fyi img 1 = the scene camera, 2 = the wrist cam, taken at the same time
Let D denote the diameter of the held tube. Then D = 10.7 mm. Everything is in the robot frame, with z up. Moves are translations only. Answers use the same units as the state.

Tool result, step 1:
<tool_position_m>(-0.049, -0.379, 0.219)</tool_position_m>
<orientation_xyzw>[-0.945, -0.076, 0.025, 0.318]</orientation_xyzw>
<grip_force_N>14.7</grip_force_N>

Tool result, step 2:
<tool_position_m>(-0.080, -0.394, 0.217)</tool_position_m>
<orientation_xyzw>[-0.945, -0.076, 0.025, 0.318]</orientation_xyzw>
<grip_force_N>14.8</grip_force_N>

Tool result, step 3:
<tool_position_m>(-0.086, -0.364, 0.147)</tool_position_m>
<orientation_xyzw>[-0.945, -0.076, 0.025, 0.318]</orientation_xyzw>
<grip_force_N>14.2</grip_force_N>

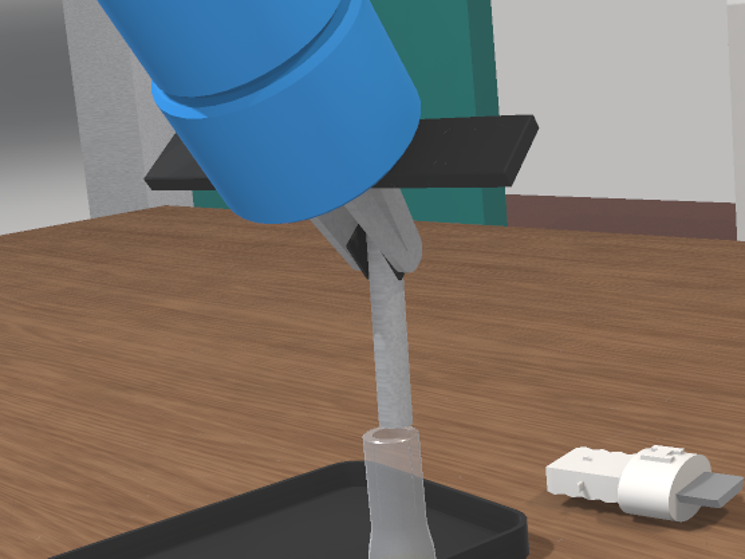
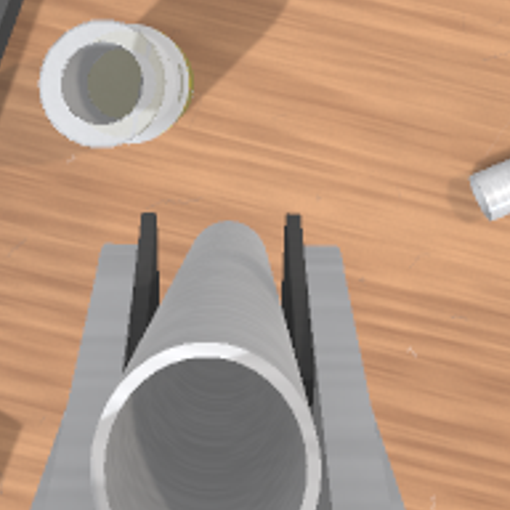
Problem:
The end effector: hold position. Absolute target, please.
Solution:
(-0.086, -0.364, 0.147)
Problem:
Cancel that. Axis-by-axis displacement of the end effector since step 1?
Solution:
(-0.037, 0.015, -0.072)
